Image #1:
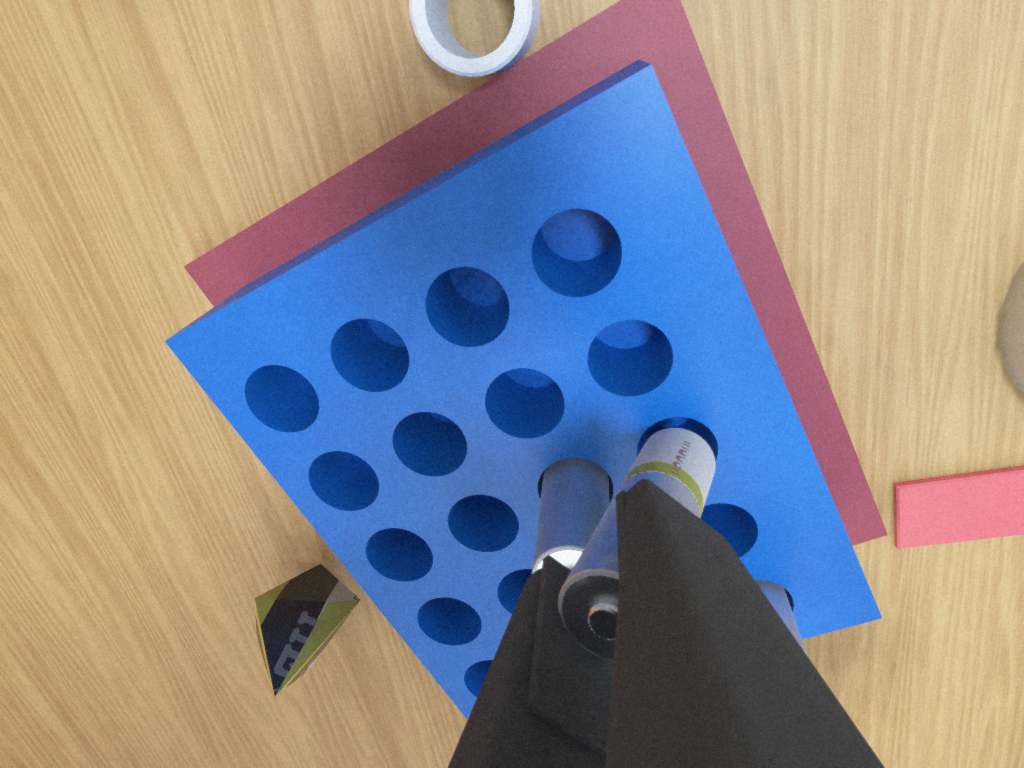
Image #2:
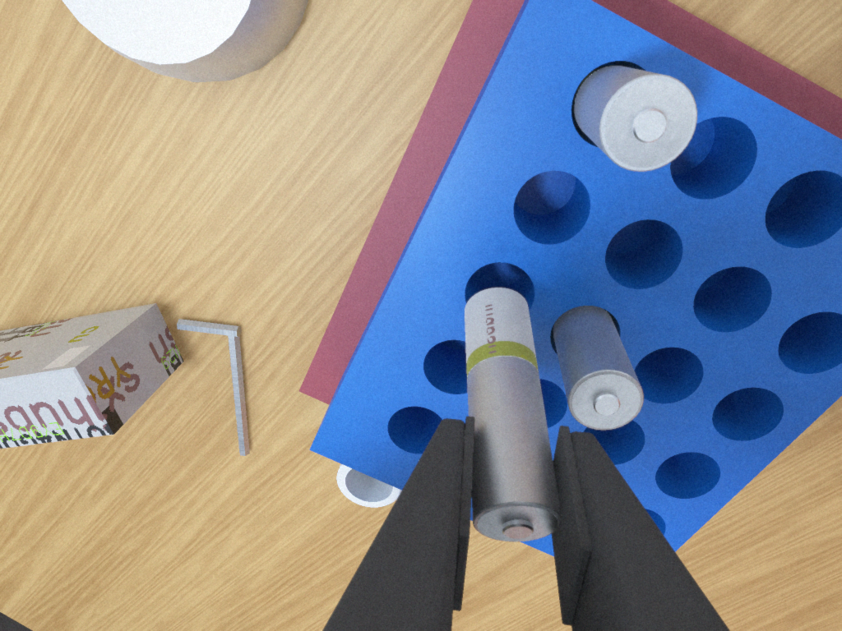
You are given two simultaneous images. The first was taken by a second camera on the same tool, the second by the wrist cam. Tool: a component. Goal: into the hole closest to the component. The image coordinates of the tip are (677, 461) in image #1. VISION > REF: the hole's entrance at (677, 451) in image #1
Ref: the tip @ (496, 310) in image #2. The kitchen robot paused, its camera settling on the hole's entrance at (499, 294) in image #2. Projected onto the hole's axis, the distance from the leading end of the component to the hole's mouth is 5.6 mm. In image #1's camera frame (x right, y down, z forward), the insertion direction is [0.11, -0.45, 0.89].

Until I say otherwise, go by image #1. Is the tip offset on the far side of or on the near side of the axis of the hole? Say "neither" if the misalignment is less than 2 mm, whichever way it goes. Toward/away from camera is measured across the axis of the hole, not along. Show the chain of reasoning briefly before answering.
Image #1: tip at (677, 461), hole at (677, 451)
Image #2: tip at (496, 310), hole at (499, 294)
Let g be the gap along the axis, d the offset away from image #1's camera, and s the offset to the right in image #1
s ≈ -0.2 mm
In image #1 it looks 1.8 mm out along the axis: 0.55 g + 0.84 d = 1.8
In image #2 it looks 3.4 mm out along the axis: 0.41 g - 0.66 d - 0.63 s = 3.4
Solving: g = 5.6 mm, d = -1.5 mm
Final answer: neither

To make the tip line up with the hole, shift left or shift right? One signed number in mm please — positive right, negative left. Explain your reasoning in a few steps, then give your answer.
Tip at (677, 461), hole at (677, 451)
Gap along the axis ≈ 5.6 mm
Pushed straight in, it lands at (674, 445)
Its miss has a component of 1.0 px left
Scale that way ≈ 5.04 px/mm
Offset = 1.0 / 5.04 = 0.2 mm
Final answer: 0.2

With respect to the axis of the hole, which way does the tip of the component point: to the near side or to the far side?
Far side
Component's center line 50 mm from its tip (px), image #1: (608, 618)
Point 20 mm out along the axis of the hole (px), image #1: (689, 512)
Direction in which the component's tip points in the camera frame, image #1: [0.40, -0.31, 0.86]
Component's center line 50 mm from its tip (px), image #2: (517, 524)
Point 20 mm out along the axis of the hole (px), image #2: (500, 335)
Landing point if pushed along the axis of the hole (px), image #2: (495, 299)
